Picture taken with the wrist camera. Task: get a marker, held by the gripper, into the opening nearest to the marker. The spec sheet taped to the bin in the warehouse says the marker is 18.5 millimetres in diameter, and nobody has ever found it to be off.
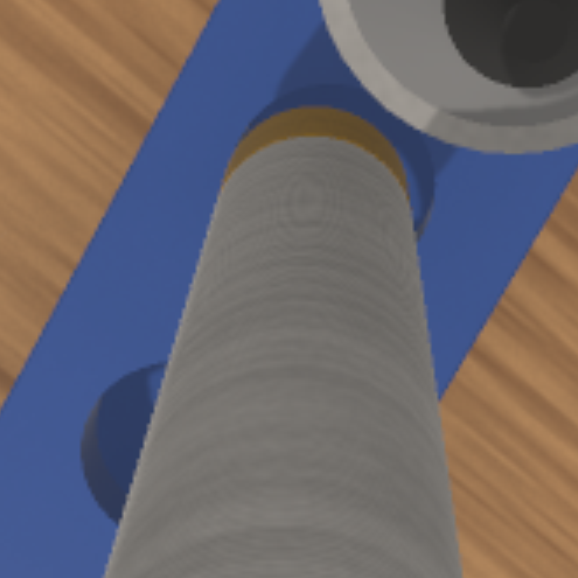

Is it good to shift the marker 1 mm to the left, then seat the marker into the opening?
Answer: Not yet. That move goes the wrong way. Swing the marker's back end 5° to the left and 3° toward the top of the picture, pivoting on its leading end. Shift the marker 1 mm to the right. Then slide it straight in.
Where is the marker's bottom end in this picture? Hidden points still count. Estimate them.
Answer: [316, 194]
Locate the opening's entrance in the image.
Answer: [332, 185]
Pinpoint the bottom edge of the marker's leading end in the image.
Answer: [318, 271]
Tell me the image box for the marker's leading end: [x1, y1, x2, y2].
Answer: [233, 114, 397, 271]
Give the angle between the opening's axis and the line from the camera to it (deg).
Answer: 13°
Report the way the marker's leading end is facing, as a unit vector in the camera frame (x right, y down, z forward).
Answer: [-0.10, -0.26, 0.96]
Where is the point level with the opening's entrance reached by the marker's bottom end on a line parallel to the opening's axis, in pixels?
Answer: [319, 186]
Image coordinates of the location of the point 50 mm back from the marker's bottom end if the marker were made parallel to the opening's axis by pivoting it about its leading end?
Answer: [243, 351]
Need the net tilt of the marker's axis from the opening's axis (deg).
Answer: 5°
